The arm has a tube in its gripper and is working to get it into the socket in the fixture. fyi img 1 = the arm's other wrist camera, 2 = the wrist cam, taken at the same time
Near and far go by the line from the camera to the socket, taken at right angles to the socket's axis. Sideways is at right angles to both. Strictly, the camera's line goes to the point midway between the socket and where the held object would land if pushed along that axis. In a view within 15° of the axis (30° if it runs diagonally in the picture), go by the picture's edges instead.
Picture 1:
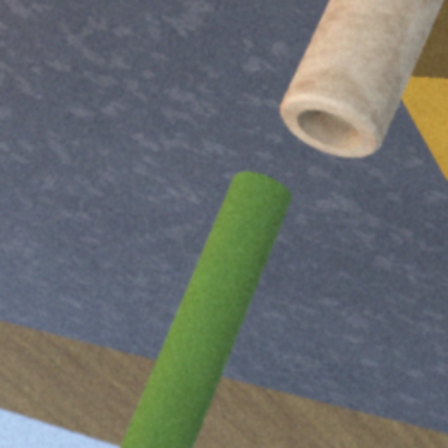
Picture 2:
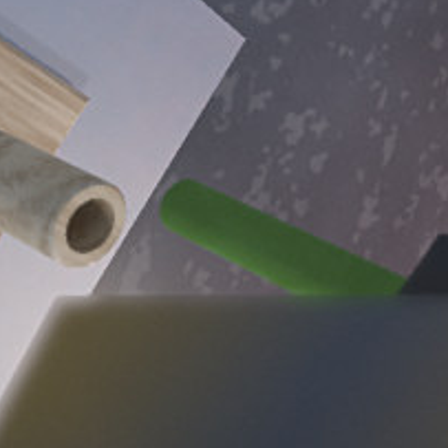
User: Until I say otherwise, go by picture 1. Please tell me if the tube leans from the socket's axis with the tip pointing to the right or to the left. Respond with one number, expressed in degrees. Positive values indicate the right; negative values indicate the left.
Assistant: -2
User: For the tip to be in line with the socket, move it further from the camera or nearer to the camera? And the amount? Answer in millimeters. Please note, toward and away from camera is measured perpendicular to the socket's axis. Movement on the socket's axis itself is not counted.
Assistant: nearer, 8.5 mm
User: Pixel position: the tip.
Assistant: (262, 188)
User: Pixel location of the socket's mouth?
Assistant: (328, 129)
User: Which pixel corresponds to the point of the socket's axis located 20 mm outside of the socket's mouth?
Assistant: (246, 310)
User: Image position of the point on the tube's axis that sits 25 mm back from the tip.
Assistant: (171, 412)
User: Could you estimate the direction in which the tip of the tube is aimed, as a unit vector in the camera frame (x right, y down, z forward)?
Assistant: [0.39, -0.84, 0.37]
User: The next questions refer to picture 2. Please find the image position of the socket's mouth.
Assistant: (90, 225)
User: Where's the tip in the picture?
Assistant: (182, 204)
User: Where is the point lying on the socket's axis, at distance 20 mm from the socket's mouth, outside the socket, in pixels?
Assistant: (207, 287)
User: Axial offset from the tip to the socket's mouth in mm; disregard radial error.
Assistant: 4.7 mm
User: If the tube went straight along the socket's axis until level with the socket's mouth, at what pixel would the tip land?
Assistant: (156, 192)
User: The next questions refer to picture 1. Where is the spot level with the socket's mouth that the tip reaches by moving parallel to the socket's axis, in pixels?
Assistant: (279, 150)
